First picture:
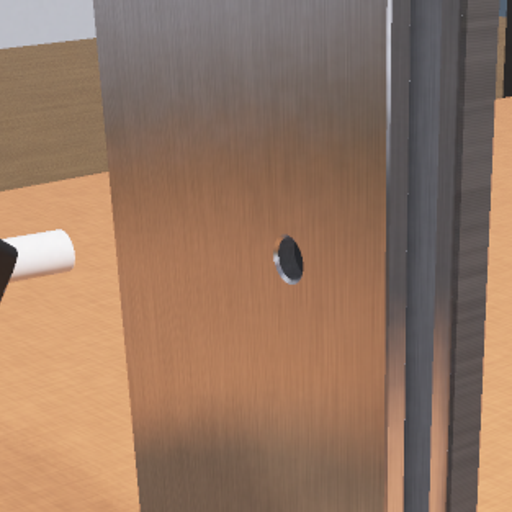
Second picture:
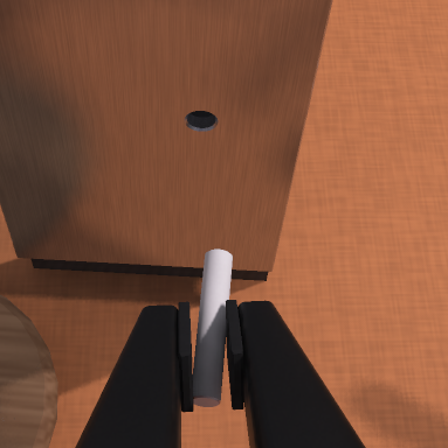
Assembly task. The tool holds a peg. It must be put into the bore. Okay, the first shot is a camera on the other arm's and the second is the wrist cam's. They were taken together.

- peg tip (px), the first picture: (66, 250)
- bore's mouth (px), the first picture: (288, 259)
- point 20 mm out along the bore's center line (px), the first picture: (181, 283)
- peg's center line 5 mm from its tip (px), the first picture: (31, 256)
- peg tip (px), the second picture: (218, 255)
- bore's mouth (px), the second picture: (201, 121)
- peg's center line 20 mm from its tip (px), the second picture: (210, 347)
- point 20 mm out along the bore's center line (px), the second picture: (197, 192)
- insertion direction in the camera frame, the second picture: [0.04, -0.87, 0.49]
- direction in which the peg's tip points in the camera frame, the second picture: [0.08, -0.87, 0.49]
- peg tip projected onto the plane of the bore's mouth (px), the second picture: (225, 95)
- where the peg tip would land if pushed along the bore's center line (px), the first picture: (306, 203)
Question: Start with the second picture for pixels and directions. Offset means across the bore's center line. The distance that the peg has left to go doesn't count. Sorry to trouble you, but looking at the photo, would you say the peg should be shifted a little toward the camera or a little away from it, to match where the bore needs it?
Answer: away
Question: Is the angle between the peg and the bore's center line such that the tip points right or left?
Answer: right
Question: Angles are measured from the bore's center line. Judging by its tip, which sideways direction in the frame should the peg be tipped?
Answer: Left
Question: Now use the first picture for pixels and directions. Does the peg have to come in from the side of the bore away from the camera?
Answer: No
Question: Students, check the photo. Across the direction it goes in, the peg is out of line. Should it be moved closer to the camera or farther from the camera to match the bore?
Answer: Farther
